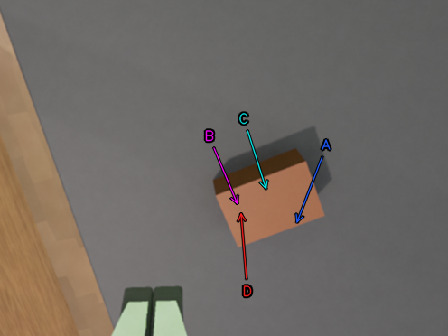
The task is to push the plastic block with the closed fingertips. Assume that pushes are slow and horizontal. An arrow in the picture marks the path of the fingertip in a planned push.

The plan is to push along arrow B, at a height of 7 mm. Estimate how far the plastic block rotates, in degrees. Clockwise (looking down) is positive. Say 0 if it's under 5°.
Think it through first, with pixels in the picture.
The push goes from (213, 147) to (237, 203).
In the picture, it goes mostly down.
The center of mass is at (267, 197). Projected to the push's height, it's at (265, 193).
The push's line passes left of the center of mass.
Pushing down, left of the center of mass, turns it counterclockwise.
Answer: -40
